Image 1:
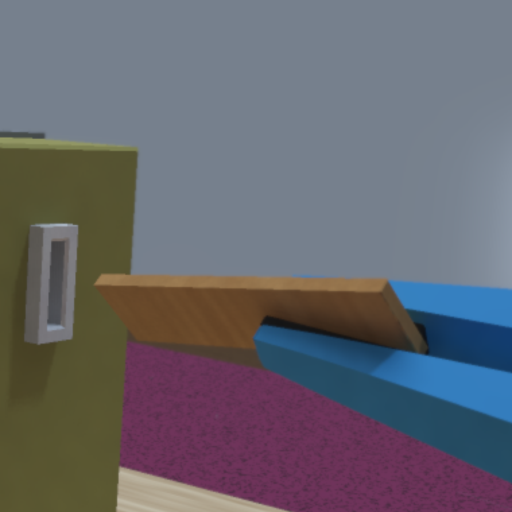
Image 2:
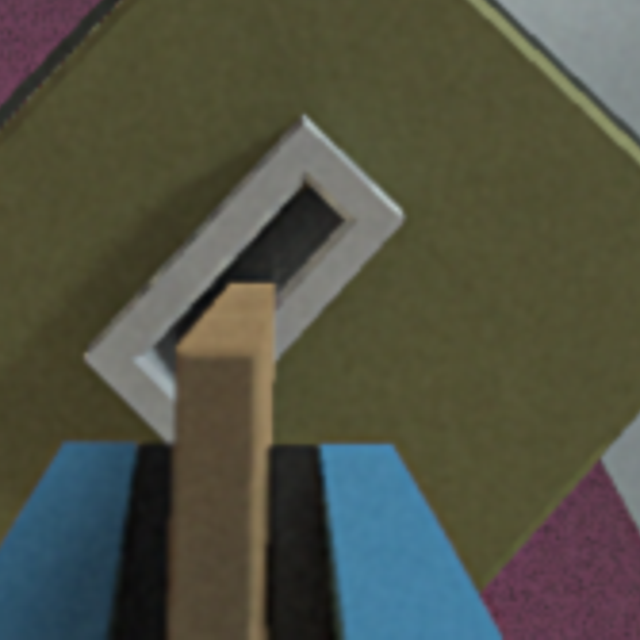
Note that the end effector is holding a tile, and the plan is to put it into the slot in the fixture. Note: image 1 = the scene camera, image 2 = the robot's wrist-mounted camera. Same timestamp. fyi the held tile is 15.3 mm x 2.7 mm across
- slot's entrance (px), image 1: (58, 284)
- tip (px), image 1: (118, 307)
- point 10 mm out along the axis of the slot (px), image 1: (97, 291)
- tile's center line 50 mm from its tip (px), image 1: (330, 317)
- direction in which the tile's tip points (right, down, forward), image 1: [-0.70, -0.02, 0.71]
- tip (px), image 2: (251, 411)
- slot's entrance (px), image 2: (245, 289)
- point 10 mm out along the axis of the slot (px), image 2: (244, 325)
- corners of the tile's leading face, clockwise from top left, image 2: (231, 282), (274, 283), (271, 545), (227, 544)
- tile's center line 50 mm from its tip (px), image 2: (226, 538)
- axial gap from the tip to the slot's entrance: 12.4 mm
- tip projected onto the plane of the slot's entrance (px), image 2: (251, 358)
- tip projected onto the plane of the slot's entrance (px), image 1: (69, 298)
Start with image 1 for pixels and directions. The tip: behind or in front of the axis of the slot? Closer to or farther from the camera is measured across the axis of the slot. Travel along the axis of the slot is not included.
behind
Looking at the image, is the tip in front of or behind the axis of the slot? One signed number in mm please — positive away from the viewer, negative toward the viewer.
4.1
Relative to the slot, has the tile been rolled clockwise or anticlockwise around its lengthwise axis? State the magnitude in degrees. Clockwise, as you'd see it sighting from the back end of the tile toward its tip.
anticlockwise, 43 deg
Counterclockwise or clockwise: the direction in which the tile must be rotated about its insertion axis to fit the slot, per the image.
clockwise
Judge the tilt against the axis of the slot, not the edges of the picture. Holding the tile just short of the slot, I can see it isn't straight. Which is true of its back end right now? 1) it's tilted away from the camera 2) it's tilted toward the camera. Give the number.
2
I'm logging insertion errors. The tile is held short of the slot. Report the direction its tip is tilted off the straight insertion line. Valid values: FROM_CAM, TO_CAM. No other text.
FROM_CAM
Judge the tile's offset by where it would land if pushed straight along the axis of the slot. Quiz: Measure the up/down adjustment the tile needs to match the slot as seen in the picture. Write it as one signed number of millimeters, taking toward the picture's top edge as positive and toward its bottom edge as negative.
+2.3 mm
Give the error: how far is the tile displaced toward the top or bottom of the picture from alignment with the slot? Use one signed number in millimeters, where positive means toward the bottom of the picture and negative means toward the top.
+2.3 mm
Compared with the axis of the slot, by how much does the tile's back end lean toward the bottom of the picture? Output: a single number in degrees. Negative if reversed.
-6
